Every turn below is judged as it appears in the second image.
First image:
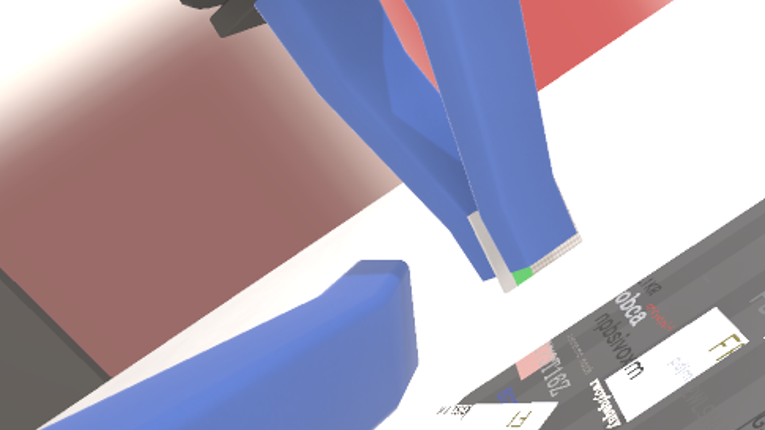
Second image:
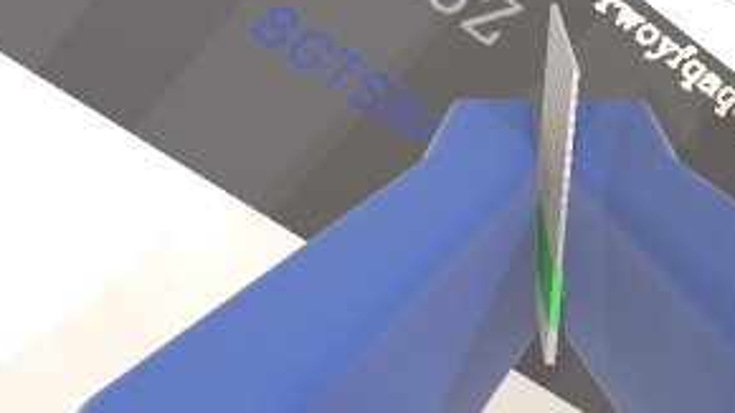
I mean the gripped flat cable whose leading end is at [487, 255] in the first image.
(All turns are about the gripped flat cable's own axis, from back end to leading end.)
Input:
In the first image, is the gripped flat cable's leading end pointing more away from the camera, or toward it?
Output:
Toward
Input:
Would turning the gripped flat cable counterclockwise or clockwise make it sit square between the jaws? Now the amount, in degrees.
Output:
5.2° clockwise
